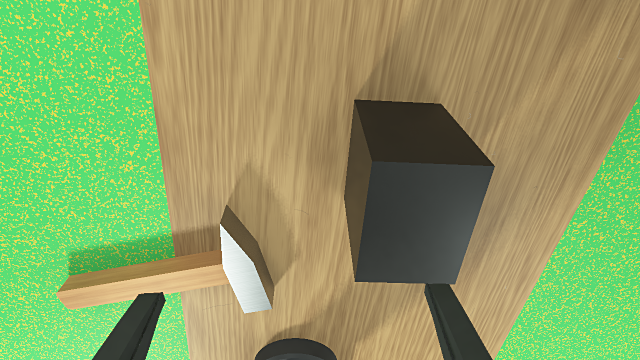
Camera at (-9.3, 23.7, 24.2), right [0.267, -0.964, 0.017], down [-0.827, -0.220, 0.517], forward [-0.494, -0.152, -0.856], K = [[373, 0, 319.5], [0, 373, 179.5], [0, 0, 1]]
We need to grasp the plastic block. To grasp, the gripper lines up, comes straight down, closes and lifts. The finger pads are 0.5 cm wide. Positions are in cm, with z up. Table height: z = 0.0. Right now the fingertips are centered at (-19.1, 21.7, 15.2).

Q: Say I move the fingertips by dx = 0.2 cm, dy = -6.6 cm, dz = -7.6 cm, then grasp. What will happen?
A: It's held firmly, and lifts cleanly.

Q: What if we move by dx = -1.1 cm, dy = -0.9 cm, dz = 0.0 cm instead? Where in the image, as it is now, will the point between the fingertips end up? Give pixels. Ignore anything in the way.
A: (312, 315)

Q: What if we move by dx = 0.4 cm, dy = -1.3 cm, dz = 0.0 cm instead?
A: (334, 290)

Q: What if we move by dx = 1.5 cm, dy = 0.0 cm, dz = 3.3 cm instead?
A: (303, 353)

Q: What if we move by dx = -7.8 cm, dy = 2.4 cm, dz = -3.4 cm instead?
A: (217, 335)
